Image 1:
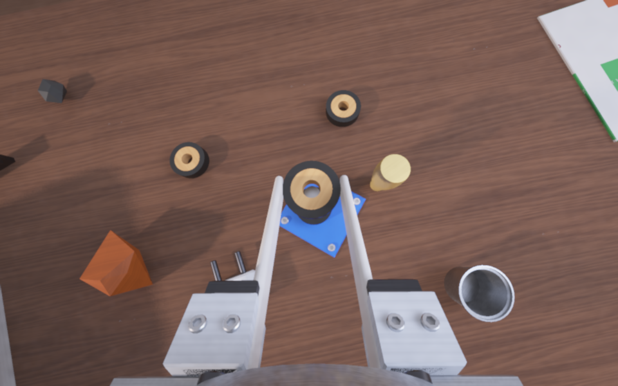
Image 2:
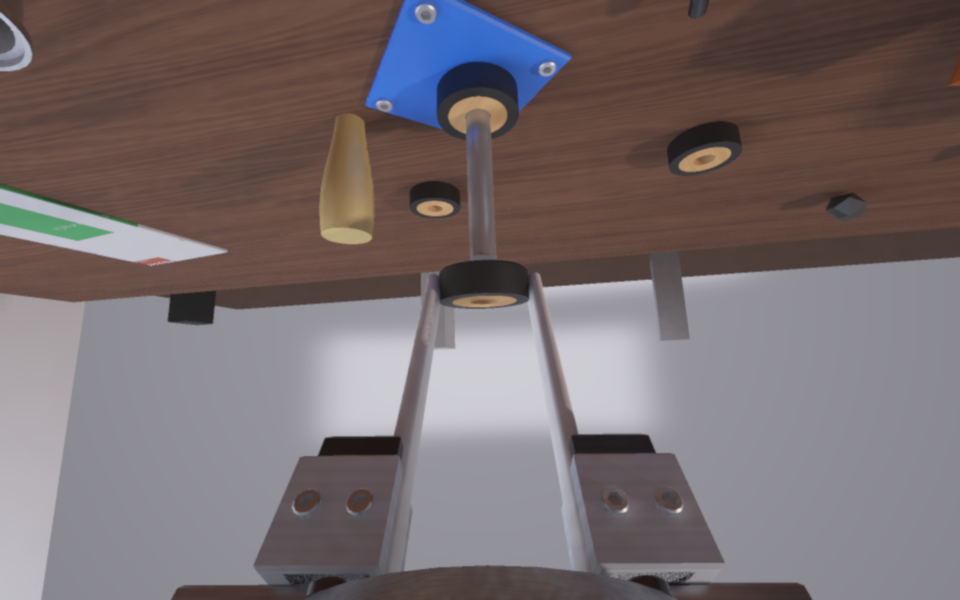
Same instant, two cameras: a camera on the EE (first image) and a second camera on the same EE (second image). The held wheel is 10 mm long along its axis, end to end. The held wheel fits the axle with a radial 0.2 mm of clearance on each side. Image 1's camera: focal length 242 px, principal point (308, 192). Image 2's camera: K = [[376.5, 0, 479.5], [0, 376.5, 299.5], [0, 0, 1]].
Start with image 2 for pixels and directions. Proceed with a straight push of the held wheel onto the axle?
Yes. It's lined up and straight, so push it straight on.
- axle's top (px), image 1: (312, 193)
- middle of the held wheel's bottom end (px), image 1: (311, 192)
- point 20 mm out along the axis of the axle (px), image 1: (311, 186)
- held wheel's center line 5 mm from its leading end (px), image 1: (311, 190)
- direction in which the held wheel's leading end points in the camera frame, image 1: [0.04, 0.17, 0.99]
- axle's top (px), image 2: (483, 258)
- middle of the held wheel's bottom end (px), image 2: (483, 271)
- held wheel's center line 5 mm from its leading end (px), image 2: (483, 286)
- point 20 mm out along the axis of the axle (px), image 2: (485, 320)
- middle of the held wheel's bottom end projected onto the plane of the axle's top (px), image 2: (482, 258)
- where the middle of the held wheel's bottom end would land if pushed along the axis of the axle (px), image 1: (312, 193)
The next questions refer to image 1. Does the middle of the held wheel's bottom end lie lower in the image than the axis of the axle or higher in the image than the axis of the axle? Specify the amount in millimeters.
0.0 mm
